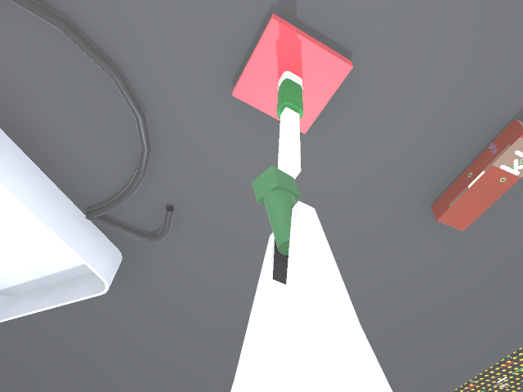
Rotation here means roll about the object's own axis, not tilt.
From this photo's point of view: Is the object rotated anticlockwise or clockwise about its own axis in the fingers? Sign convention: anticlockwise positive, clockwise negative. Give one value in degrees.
-16
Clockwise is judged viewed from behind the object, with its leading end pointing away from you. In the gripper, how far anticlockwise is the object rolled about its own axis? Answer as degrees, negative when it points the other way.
-16
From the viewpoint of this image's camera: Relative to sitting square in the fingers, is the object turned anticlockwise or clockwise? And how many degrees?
16° clockwise
